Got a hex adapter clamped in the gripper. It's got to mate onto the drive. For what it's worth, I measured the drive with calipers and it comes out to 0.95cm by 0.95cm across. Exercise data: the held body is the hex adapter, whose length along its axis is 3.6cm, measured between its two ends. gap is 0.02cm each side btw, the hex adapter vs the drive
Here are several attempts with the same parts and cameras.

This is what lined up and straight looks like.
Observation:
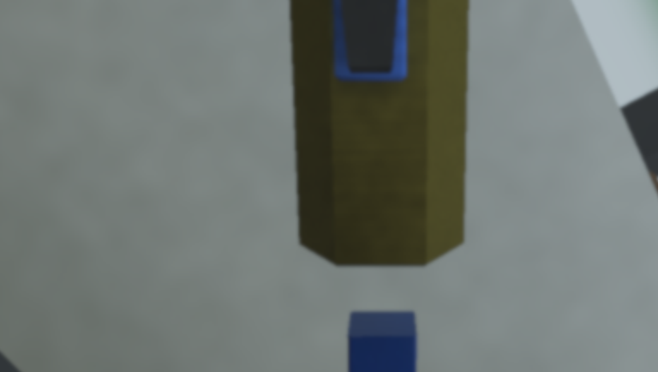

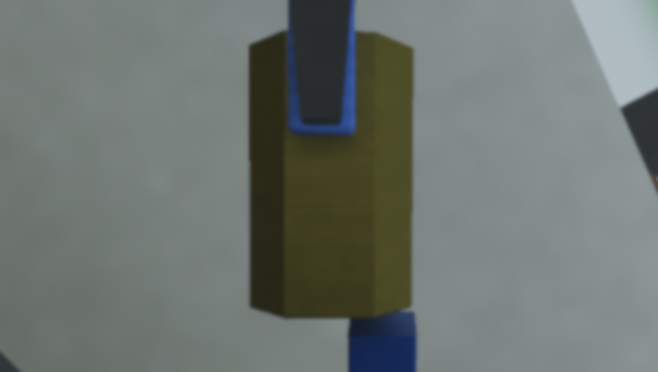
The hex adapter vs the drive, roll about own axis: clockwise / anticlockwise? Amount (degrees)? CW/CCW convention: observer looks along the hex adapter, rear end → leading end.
anticlockwise, 3°
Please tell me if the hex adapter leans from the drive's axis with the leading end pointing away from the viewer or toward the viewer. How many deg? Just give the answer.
toward, 13°
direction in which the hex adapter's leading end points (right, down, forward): [-0.01, 1.00, 0.05]

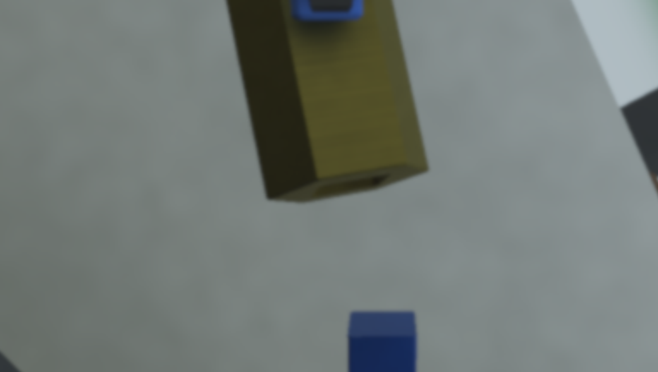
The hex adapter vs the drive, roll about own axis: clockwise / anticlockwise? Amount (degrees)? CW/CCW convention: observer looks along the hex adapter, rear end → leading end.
anticlockwise, 15°
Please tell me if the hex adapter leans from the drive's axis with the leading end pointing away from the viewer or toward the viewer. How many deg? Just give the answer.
toward, 19°
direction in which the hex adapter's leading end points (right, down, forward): [0.21, 0.98, -0.05]

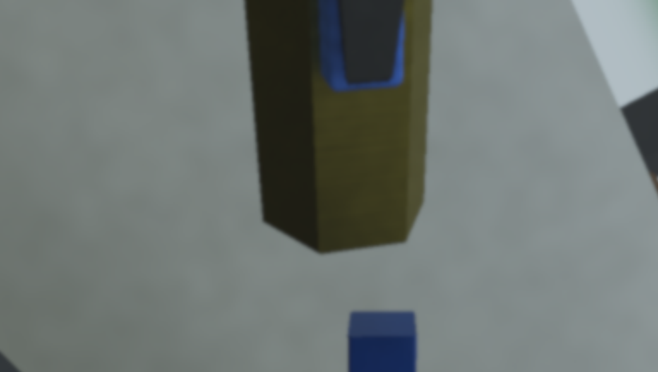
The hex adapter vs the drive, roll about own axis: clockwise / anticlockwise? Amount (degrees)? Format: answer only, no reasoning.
anticlockwise, 16°
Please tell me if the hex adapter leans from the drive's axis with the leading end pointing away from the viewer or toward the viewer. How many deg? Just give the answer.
away, 16°
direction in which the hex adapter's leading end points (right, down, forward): [-0.02, 0.86, 0.52]
